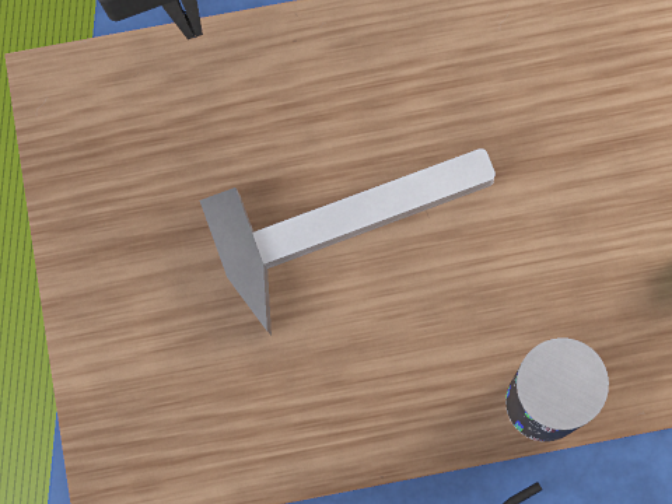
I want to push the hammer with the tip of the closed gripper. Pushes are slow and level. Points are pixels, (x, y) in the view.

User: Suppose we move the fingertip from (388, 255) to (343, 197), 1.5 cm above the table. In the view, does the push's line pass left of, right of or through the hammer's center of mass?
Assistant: Right of it

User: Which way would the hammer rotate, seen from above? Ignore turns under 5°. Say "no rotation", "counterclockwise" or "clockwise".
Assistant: counterclockwise
